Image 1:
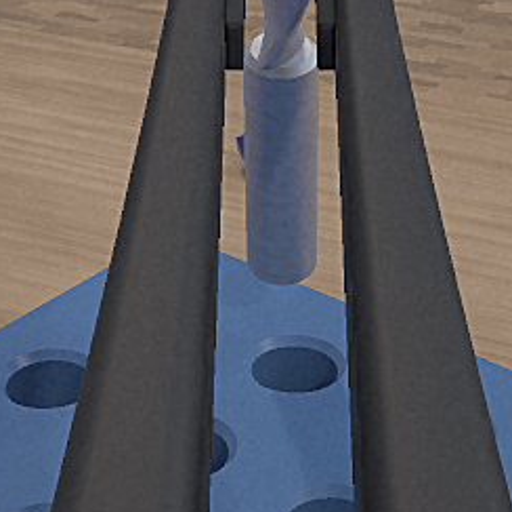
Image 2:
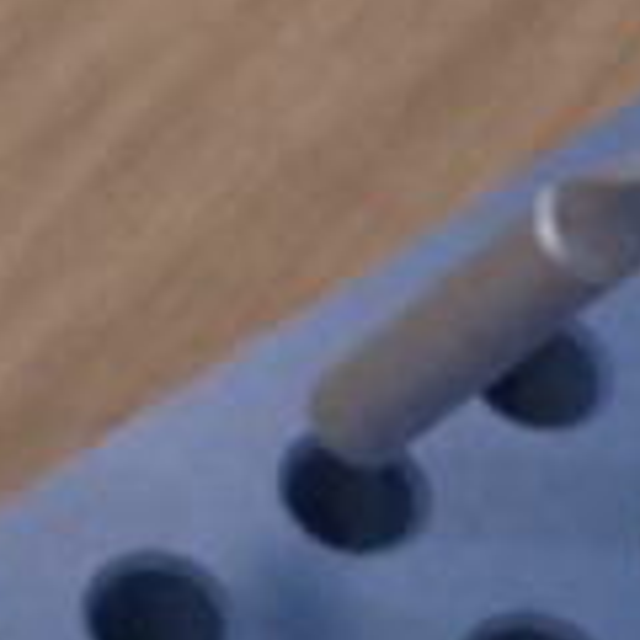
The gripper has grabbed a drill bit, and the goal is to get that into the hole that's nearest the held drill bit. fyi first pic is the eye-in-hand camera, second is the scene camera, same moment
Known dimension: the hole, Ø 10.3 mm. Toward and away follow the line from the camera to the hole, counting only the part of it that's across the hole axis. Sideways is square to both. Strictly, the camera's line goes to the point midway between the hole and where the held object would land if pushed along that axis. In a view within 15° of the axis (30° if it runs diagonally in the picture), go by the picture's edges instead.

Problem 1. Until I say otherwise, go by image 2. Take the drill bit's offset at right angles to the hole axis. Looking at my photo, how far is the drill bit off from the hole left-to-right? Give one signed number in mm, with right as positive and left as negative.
-3 mm
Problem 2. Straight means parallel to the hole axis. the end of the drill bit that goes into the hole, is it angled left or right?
left
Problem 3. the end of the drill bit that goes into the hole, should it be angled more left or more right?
right
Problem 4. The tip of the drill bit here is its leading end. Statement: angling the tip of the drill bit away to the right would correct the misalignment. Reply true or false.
true
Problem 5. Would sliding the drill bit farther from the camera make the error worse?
No
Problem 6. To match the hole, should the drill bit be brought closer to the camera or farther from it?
Farther
